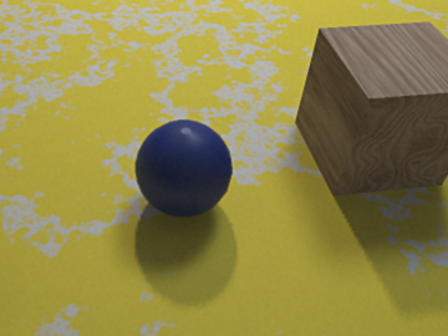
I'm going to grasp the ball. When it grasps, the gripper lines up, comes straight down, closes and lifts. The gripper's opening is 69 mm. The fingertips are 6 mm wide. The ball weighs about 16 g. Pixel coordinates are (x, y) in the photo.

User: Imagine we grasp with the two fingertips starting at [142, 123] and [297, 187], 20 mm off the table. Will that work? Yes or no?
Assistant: No
